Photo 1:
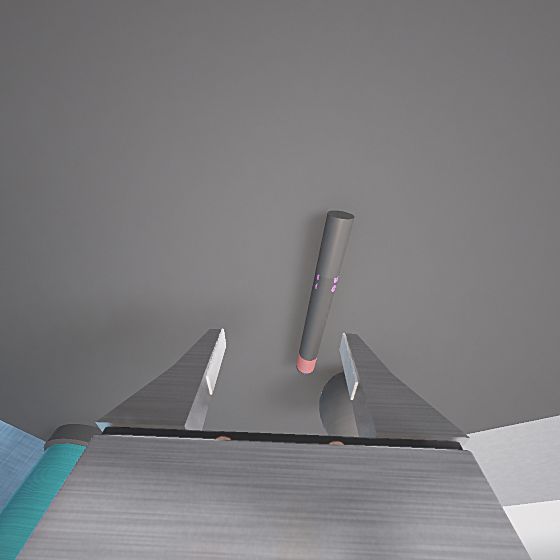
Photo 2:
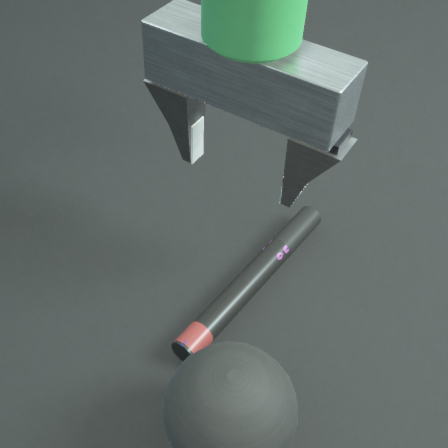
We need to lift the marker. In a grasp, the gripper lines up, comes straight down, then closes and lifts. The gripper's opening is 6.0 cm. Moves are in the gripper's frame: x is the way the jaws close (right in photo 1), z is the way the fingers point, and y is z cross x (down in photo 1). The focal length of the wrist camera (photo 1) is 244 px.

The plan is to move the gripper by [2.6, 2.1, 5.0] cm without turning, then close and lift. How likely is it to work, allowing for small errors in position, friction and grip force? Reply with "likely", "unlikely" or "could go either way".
could go either way

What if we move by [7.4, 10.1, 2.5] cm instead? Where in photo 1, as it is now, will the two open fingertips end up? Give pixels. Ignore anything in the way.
[333, 406] and [407, 409]

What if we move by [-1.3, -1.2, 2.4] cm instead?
[209, 290] and [313, 293]

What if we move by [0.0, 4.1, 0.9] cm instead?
[234, 372] and [328, 376]

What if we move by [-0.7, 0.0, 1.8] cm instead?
[220, 314] and [323, 317]

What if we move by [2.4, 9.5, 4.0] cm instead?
[274, 382] and [344, 385]

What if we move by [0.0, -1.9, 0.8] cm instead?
[224, 297] and [343, 301]

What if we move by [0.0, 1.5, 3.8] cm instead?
[239, 312] and [327, 315]

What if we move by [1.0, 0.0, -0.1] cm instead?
[243, 339] and [360, 343]
